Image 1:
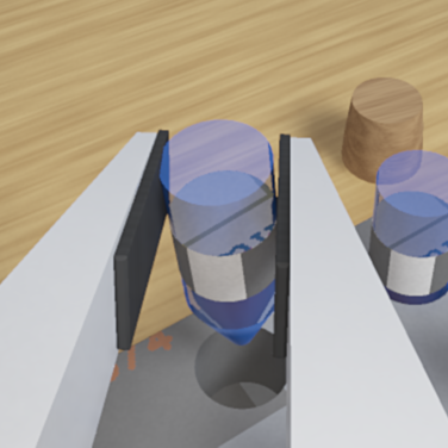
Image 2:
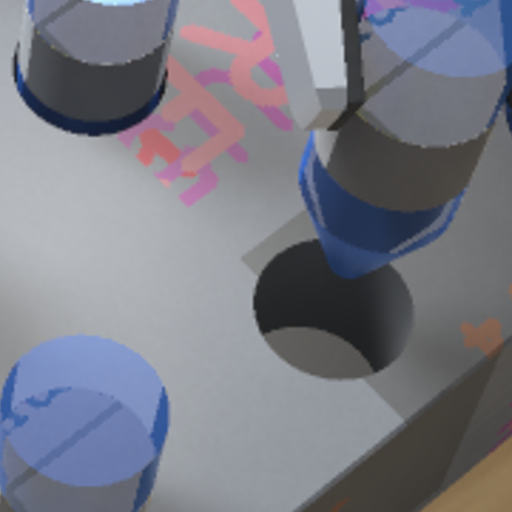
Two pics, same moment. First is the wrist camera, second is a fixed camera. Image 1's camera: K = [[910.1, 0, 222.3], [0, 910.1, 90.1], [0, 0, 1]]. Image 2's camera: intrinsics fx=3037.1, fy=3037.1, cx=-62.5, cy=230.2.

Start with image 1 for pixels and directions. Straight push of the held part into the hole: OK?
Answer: Not yet. Swing the held part's upper end 3.0° to the right, pivoting on its bottom. Then guide it straight in.

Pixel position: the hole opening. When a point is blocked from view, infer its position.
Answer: (242, 364)

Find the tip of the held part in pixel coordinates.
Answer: (241, 335)

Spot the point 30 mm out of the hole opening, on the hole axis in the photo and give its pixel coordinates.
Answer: (236, 254)

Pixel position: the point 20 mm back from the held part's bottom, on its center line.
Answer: (230, 262)

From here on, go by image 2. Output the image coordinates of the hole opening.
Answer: (333, 308)

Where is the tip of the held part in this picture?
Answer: (347, 262)

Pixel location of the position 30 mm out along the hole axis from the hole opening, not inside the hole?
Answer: (386, 153)

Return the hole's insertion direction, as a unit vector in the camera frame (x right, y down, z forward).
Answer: [-0.05, 0.51, 0.86]

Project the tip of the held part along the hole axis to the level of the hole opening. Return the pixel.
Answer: (332, 306)

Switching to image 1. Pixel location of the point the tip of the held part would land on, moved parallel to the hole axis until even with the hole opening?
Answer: (242, 365)

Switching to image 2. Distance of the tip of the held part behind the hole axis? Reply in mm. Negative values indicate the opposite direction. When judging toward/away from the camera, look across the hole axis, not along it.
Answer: +0.2
